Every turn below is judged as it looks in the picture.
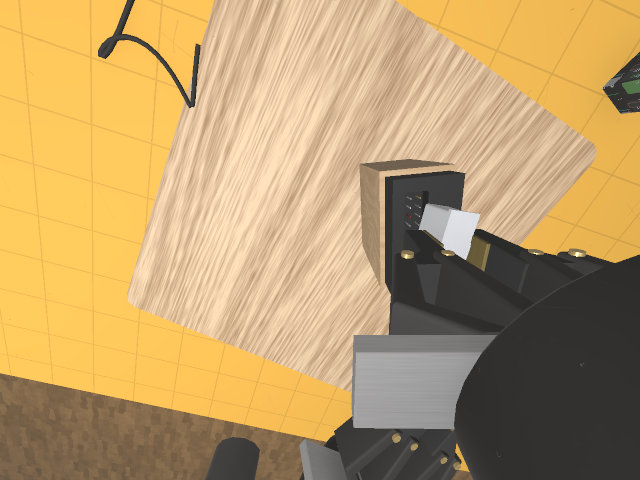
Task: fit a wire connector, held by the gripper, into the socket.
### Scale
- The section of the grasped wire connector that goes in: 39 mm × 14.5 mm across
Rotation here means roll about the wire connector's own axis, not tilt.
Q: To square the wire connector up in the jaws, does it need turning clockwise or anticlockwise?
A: anticlockwise
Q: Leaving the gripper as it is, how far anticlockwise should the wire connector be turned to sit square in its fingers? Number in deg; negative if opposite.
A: 10.2
